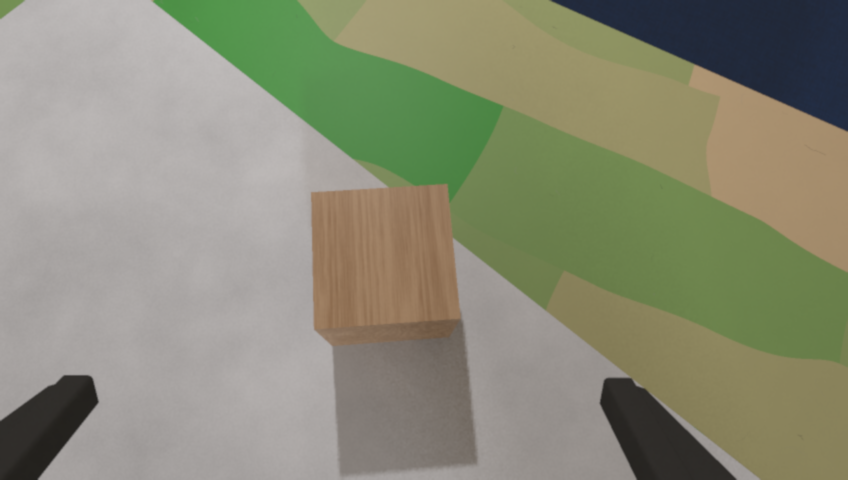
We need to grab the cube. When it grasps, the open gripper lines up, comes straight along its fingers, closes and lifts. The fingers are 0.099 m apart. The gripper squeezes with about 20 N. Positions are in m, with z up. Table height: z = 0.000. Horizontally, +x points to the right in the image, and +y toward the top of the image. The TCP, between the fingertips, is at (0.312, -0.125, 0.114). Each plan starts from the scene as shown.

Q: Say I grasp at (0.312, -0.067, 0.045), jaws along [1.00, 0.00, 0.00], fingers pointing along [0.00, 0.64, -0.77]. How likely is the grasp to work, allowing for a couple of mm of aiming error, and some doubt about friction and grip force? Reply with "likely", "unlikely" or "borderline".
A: likely

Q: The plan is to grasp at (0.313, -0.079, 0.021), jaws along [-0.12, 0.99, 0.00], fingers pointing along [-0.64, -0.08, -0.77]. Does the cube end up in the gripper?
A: Yes.

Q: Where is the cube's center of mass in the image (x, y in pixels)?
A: (385, 270)

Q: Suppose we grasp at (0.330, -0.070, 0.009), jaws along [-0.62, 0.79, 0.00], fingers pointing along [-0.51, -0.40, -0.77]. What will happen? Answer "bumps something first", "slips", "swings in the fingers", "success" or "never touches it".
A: slips

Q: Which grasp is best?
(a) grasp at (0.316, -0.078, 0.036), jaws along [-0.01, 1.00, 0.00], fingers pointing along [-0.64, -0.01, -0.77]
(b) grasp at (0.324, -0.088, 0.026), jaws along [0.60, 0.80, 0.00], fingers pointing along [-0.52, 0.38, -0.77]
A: (a)

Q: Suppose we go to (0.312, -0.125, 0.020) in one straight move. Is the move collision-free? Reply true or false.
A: true

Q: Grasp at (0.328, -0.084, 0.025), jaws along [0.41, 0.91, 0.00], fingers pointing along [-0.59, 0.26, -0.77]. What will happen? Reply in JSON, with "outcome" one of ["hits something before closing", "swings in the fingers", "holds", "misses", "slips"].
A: {"outcome": "slips"}

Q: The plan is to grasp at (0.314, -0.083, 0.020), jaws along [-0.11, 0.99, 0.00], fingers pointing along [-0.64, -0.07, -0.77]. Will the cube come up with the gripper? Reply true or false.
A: true

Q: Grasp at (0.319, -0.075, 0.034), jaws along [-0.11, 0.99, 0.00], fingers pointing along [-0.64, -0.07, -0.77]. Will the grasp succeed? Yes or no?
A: Yes

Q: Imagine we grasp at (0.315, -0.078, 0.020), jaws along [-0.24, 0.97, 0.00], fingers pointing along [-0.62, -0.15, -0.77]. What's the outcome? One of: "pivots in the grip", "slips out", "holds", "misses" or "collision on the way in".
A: holds
